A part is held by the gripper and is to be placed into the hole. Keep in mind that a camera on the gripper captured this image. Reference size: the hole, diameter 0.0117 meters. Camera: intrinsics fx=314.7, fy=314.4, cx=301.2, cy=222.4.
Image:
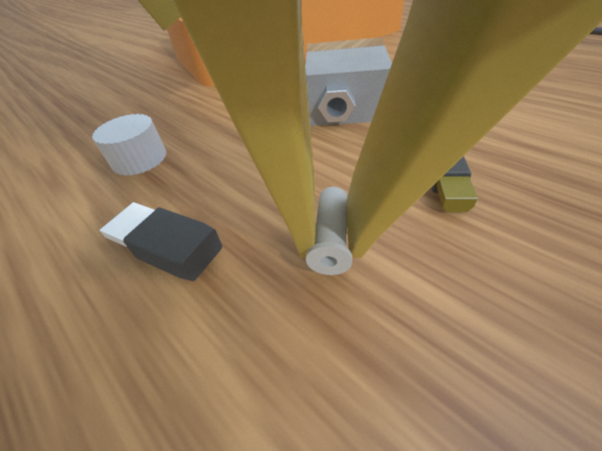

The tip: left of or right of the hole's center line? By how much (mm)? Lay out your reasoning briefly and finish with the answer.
Tip at (333, 197), hole at (336, 107)
Gap along the axis ≈ 78.5 mm
Pushed straight in, it lands at (329, 105)
Its miss has a component of 6.9 px left
Scale that way ≈ 1.77 px/mm
Offset = 6.9 / 1.77 = 3.9 mm
Answer: 3.9 mm left
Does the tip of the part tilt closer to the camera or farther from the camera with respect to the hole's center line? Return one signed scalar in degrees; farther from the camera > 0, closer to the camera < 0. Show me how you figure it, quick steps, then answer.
If it were straight, the part would be seen about 42° from end-on
It's seen about 41° from end-on
Its back end leans 42 - 41 = 1° closer to the camera, so its tip points farther from the camera
Answer: +1
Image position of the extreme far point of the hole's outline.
(337, 116)
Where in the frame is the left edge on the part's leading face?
(319, 198)
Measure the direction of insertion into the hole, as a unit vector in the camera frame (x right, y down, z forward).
[0.04, -0.72, 0.69]
